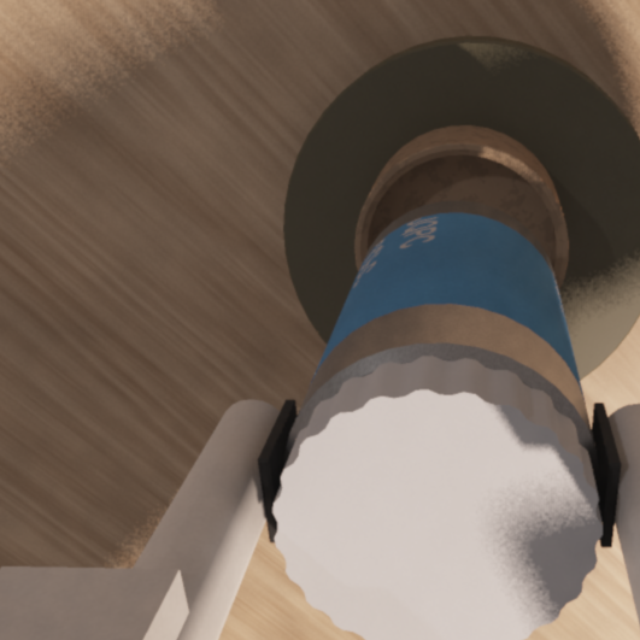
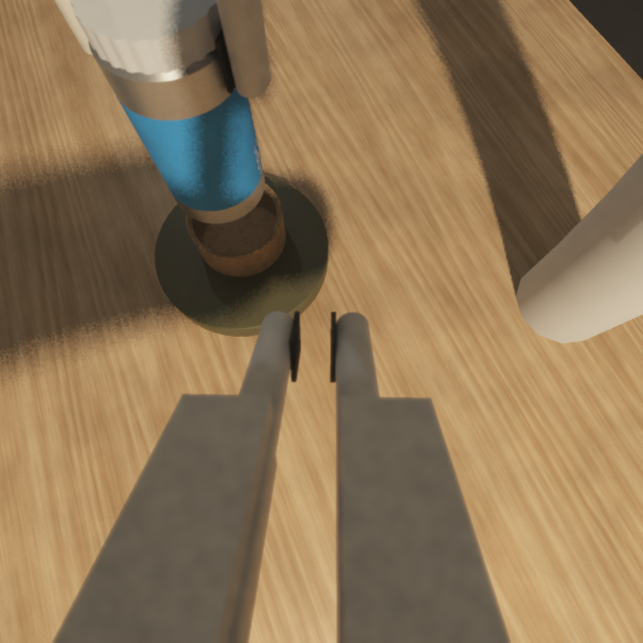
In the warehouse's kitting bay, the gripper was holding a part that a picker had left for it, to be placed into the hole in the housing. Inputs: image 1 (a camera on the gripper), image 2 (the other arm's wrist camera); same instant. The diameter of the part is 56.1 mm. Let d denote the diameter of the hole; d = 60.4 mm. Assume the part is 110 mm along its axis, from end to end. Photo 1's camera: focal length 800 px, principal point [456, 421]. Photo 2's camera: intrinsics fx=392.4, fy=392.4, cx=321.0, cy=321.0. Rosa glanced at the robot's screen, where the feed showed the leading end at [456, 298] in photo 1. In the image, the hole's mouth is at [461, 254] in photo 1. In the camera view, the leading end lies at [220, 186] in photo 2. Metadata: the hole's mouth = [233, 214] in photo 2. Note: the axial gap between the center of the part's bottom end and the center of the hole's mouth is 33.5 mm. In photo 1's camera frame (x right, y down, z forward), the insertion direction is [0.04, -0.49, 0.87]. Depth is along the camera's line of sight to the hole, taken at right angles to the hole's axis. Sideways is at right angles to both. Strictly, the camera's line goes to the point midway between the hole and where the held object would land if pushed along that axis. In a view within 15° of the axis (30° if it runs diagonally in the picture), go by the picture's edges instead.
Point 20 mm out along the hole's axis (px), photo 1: [459, 275]
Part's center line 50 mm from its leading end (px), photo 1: [450, 376]
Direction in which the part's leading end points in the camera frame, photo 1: [0.03, -0.49, 0.87]
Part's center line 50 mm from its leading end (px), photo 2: [196, 122]
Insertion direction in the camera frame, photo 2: [0.01, 0.31, 0.95]
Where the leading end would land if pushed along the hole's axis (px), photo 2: [232, 217]
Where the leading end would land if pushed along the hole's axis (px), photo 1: [460, 260]
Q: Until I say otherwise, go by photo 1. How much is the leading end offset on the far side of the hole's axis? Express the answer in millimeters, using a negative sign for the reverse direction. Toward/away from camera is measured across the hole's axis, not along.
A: 2
